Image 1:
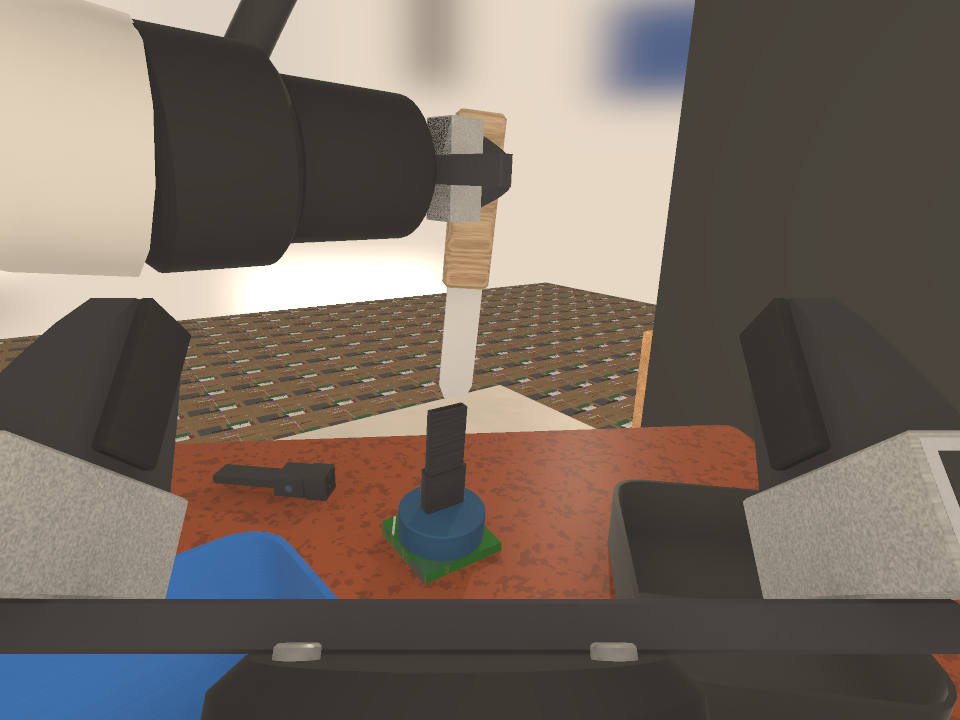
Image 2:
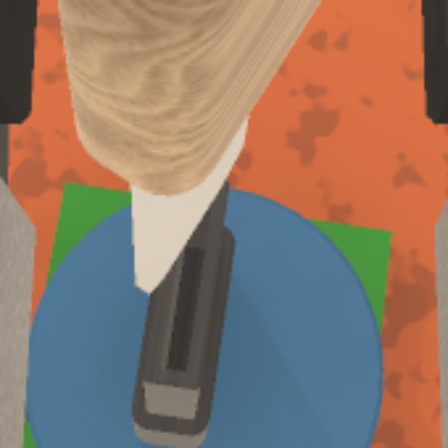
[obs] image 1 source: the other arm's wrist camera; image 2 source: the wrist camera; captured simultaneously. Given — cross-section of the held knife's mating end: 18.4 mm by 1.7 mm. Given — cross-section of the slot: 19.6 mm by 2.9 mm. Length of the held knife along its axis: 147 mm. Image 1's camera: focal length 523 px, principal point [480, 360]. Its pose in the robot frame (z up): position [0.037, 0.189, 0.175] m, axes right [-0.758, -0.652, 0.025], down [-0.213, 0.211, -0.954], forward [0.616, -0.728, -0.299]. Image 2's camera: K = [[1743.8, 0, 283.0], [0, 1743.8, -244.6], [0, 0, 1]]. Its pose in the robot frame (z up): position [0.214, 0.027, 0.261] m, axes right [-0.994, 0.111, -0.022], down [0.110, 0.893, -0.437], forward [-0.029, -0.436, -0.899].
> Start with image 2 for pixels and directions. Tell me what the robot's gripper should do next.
Swing the held knife's tail end 2.1° down in the image, pivoting on its tip. Roll it 23.7° counterclockwise, as seen from its tail end. Move the held knife 4.4 mm down in the image. Then push it straight in.

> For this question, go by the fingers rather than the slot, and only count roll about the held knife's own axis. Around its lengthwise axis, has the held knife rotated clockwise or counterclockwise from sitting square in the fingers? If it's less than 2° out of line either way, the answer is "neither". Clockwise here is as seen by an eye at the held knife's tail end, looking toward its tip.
clockwise

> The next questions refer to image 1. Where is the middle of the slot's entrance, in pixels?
[447, 408]

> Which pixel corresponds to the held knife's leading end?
[454, 397]

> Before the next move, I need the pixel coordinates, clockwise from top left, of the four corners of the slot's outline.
[431, 410], [460, 403], [463, 405], [433, 412]

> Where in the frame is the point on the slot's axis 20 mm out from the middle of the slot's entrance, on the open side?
[449, 375]

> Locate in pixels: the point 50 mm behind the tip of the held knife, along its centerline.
[462, 312]

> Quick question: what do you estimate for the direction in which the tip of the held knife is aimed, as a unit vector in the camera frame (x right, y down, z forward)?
[-0.10, 0.93, 0.34]

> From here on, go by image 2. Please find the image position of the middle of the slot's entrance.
[187, 278]

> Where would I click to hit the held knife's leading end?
[189, 230]

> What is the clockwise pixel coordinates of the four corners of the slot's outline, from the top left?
[188, 188], [213, 192], [186, 371], [160, 367]

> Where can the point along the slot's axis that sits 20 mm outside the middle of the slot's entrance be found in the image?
[189, 247]

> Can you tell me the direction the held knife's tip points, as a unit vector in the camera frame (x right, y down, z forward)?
[-0.07, 0.46, 0.89]

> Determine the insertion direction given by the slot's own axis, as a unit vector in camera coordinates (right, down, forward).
[-0.06, 0.43, 0.90]

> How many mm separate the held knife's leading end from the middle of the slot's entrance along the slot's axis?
5.1 mm

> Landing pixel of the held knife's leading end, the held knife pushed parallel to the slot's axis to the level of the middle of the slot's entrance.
[188, 238]

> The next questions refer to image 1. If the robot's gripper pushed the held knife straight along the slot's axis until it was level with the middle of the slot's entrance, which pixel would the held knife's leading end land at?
[453, 406]

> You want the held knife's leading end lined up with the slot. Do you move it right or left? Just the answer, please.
left

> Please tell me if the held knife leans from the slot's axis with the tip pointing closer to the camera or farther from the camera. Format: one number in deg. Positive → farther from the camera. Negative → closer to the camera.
-1.2
